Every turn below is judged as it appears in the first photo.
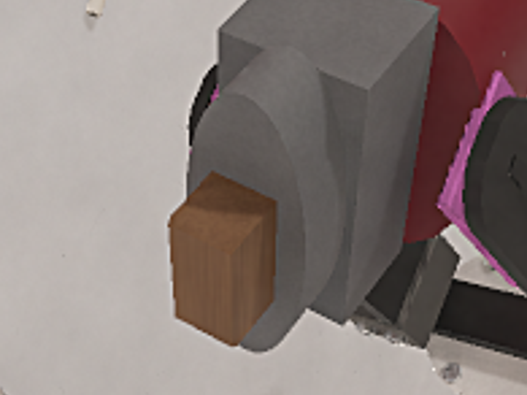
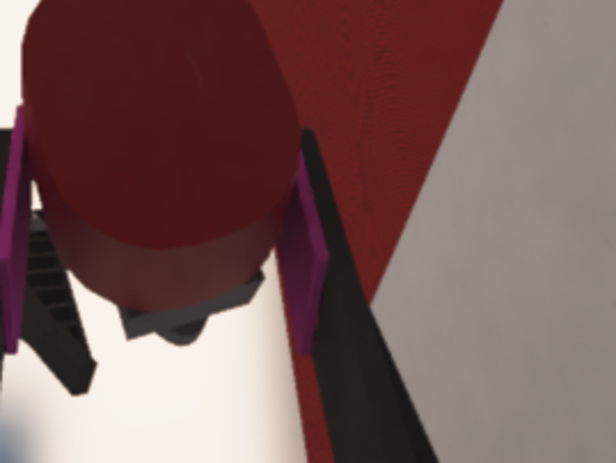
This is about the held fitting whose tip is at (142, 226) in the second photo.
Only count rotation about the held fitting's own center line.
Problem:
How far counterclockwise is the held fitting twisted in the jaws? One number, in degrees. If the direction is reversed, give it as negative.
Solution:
-16
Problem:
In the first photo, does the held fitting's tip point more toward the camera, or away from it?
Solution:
toward
